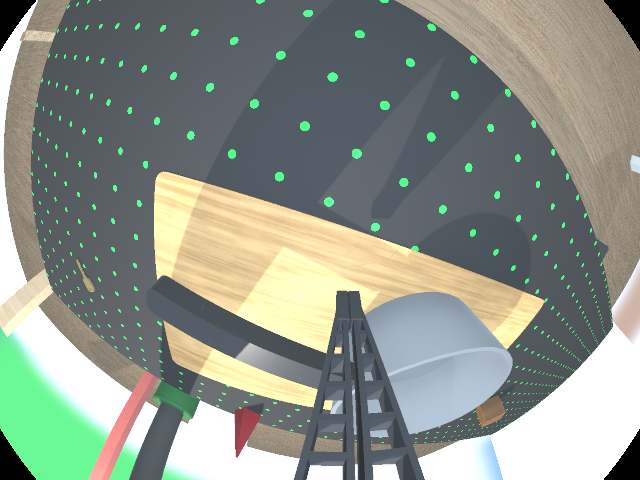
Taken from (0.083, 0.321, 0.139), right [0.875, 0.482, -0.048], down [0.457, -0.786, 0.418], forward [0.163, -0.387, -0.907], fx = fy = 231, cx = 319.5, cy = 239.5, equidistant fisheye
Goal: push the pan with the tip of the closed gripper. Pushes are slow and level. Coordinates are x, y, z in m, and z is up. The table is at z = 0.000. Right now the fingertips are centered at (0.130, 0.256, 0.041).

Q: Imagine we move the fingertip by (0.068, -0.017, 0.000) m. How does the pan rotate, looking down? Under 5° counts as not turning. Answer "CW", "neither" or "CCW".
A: CW

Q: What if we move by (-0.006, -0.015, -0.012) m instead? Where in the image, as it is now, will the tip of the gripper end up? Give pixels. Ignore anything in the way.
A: (325, 298)

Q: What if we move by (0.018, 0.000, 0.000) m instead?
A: (373, 309)

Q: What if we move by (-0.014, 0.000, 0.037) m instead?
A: (320, 341)

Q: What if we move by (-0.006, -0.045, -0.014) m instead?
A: (303, 324)

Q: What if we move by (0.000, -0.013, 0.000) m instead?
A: (335, 312)
